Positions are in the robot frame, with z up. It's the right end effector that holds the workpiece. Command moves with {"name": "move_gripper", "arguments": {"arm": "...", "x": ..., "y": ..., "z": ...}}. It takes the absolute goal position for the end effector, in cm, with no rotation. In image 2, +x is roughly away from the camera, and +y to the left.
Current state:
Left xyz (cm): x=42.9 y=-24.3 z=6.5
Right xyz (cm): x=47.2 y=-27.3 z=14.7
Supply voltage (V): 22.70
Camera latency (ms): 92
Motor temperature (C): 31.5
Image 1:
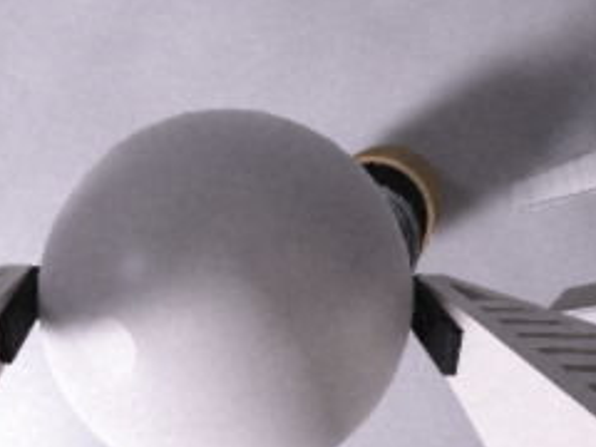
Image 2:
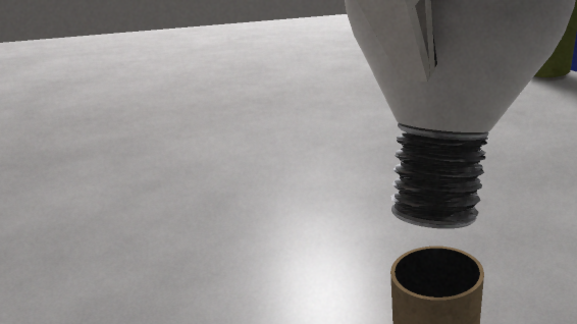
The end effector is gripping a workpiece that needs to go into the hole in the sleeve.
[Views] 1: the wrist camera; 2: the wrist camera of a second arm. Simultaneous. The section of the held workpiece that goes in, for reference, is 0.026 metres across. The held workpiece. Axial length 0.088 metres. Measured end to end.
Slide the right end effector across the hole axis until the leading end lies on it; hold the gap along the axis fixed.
{"name": "move_gripper", "arguments": {"arm": "right", "x": 47.4, "y": -27.5, "z": 14.7}}
